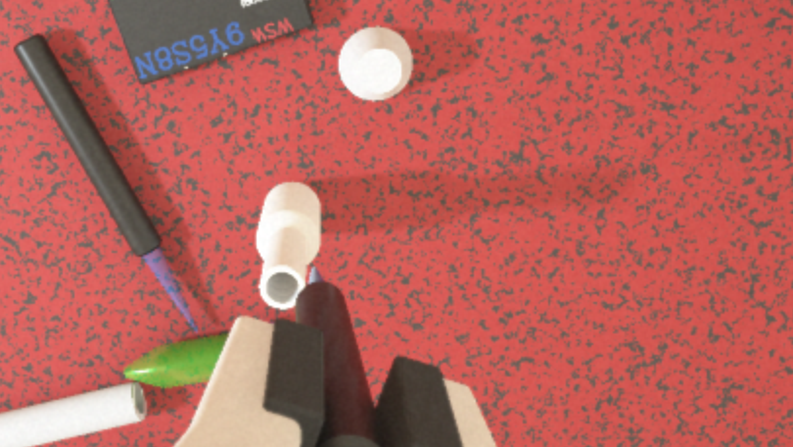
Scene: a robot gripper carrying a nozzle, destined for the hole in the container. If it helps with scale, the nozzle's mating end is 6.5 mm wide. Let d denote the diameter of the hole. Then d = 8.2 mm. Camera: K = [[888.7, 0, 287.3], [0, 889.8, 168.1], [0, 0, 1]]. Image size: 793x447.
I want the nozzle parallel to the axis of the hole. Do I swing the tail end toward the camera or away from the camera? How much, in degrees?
Away, 6.8°
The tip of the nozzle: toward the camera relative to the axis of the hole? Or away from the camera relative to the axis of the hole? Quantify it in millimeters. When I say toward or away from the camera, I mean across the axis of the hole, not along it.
Toward, 8.2 mm
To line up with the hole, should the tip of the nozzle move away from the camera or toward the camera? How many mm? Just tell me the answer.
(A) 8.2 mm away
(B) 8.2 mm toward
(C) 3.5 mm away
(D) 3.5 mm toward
A
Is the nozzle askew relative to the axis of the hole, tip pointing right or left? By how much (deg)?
Left, 2.1°
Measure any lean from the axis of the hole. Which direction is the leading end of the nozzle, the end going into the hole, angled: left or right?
left
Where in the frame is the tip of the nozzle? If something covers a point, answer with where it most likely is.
(314, 269)
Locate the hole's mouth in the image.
(282, 287)
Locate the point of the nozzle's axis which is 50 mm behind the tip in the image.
(324, 333)
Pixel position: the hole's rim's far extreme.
(281, 303)
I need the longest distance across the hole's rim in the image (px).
34 px
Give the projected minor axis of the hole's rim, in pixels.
32 px
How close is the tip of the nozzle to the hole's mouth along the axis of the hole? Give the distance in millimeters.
8.3 mm
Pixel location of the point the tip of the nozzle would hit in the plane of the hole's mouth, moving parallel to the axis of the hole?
(314, 257)
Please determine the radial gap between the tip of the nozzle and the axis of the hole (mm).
10.9 mm
